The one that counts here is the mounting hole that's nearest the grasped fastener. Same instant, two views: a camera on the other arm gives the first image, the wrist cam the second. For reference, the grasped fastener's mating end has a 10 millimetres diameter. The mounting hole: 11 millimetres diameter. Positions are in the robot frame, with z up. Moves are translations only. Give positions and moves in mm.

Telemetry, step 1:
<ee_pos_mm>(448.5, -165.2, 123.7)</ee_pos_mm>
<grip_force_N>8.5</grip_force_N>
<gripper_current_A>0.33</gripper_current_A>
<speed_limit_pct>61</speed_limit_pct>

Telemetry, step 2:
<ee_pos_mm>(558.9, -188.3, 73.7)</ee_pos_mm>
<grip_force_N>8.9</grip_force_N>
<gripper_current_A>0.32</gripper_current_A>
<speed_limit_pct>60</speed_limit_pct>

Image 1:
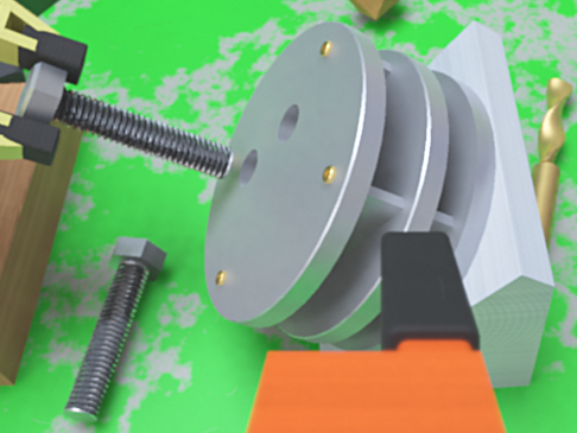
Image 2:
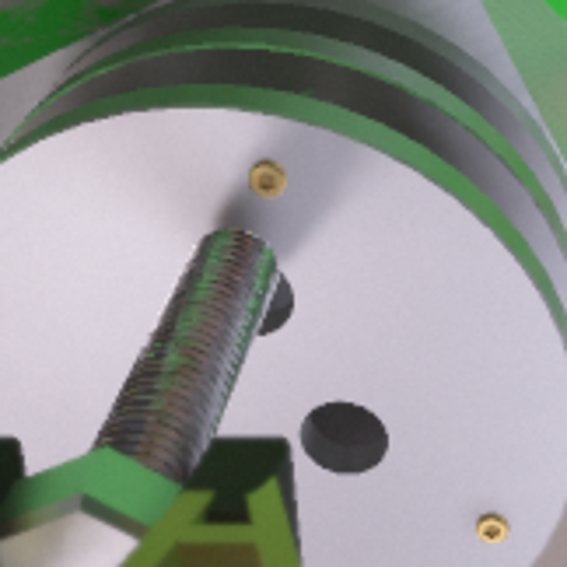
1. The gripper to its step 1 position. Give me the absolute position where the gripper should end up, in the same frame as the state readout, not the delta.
(448.5, -165.2, 123.7)
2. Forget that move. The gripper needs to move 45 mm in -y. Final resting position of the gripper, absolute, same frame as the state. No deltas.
(558.9, -233.3, 73.7)
